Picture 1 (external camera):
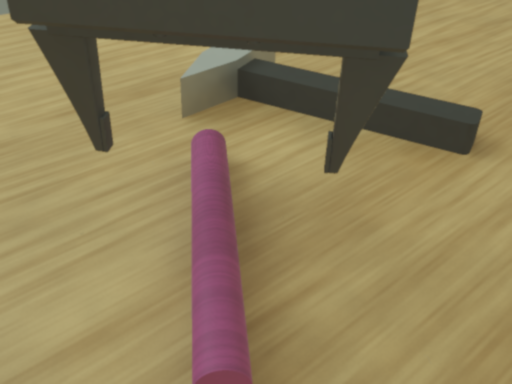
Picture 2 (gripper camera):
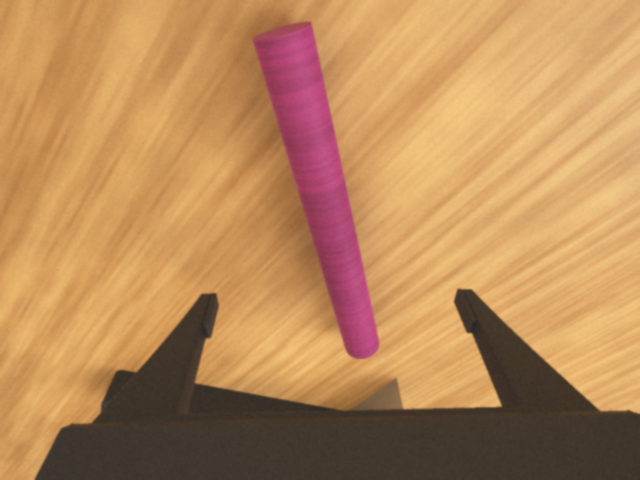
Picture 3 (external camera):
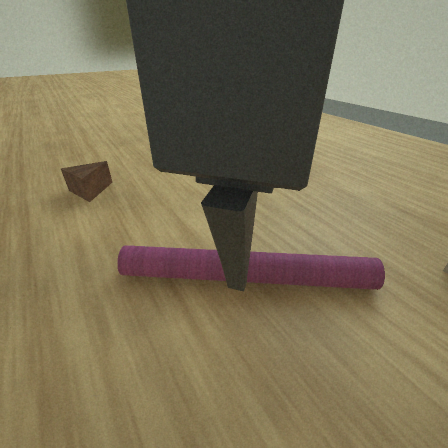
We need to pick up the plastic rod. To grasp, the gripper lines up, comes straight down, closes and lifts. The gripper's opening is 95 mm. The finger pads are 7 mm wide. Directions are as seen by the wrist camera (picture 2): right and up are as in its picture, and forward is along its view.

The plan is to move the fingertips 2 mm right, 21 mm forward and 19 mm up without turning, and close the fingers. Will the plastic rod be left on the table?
Yes

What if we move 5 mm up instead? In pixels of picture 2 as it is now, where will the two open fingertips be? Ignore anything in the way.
(218, 287) and (455, 283)

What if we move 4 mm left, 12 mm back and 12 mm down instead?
(198, 337) and (455, 332)

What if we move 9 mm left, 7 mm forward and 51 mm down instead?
(200, 418) and (427, 412)

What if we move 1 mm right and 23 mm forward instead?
(233, 291) and (440, 287)
